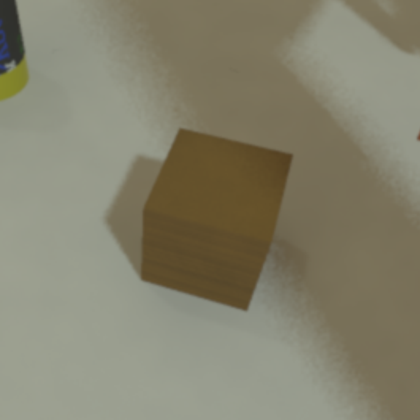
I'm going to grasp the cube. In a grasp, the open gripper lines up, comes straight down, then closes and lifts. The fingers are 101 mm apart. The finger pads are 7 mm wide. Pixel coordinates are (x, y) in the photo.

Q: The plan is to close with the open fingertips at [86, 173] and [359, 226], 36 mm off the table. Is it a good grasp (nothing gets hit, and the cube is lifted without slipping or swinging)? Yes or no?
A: Yes
